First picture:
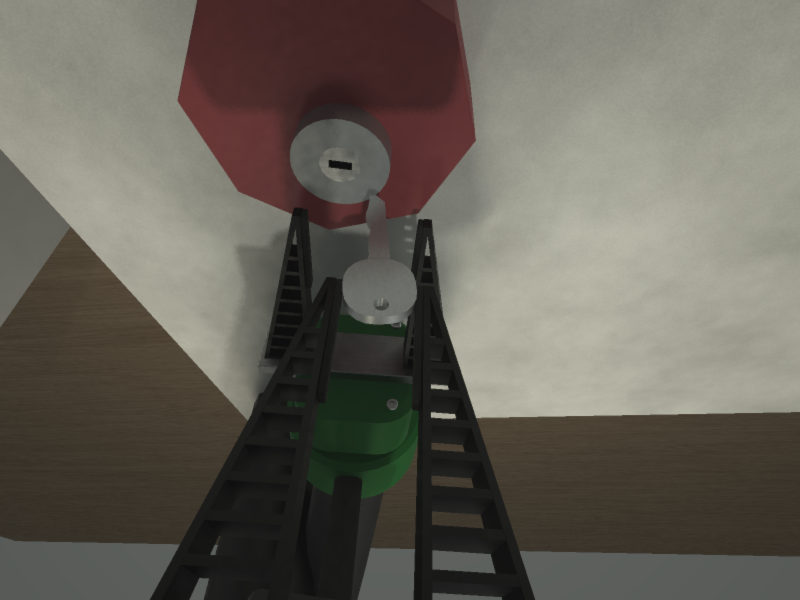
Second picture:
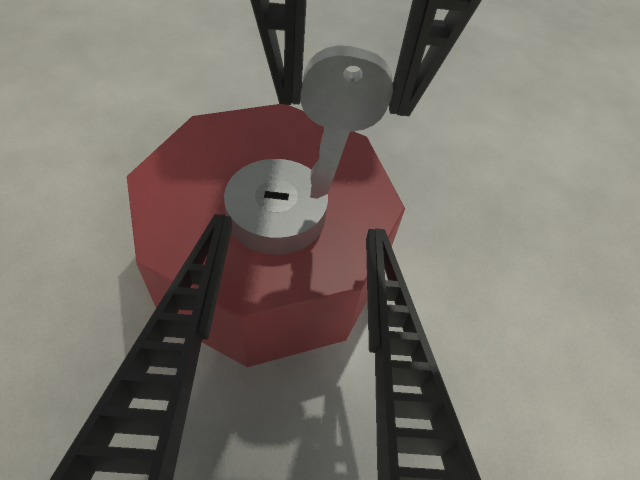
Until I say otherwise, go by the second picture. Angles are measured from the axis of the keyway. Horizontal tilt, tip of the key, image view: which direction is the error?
Left
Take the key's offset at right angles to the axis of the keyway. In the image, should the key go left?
Yes
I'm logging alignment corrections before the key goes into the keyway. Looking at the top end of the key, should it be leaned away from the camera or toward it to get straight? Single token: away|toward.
away
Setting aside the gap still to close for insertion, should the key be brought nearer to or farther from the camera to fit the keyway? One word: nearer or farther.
farther
